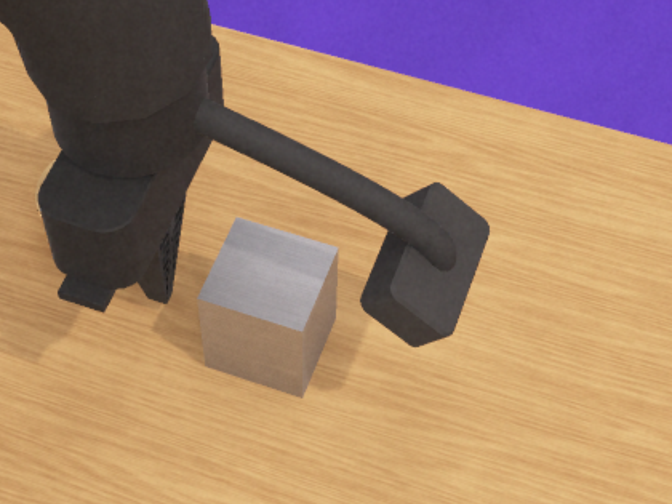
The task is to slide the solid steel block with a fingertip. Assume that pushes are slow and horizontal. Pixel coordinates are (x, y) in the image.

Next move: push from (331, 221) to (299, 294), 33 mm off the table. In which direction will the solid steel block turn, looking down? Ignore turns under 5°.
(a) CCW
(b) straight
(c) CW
c

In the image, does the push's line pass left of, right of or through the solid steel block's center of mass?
Right of it

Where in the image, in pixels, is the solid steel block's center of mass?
(269, 308)

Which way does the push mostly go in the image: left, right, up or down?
down
